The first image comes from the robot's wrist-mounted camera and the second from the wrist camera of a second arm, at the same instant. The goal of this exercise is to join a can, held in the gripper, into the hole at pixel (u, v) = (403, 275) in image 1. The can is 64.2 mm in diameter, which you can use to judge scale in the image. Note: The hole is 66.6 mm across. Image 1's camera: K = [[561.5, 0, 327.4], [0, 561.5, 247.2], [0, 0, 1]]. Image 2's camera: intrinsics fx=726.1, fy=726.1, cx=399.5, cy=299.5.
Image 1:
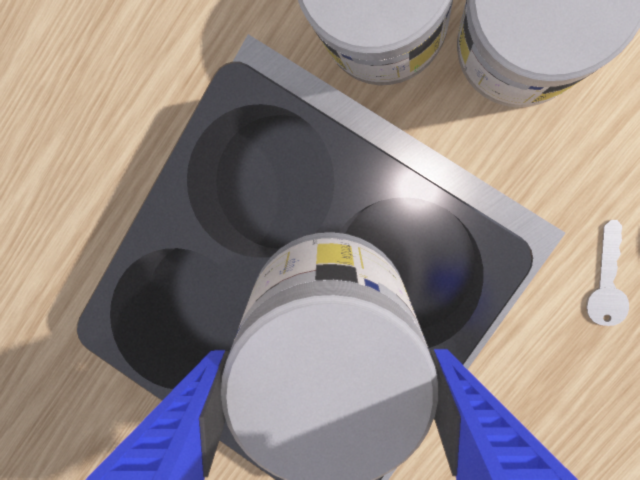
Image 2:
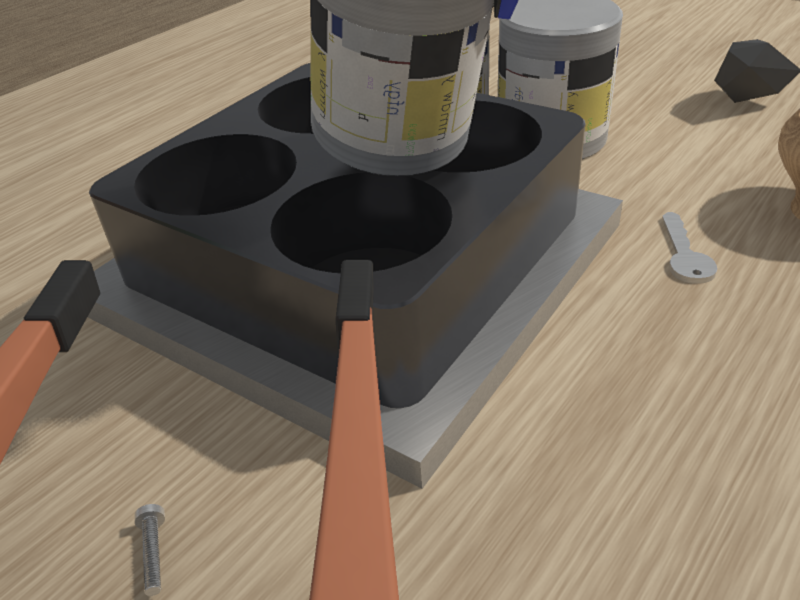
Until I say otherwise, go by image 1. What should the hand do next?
Swing the can's back end 9.0 degrees left and 9.9 degrees up in the image, pivoting on its leading end. Shift the can 30.4 mm right and 11.8 mm up in the image. Then slide it straight in.
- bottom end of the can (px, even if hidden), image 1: (329, 305)
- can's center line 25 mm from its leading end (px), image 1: (329, 330)
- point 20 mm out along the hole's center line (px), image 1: (401, 283)
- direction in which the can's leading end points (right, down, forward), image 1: [0.00, -0.27, 0.96]
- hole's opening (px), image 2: (463, 133)
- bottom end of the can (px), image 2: (389, 127)
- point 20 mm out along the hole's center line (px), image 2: (462, 89)
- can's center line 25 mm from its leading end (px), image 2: (394, 74)
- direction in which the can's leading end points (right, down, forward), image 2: [-0.09, 0.64, 0.76]
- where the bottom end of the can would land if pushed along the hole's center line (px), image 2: (391, 149)
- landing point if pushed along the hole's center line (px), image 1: (332, 300)
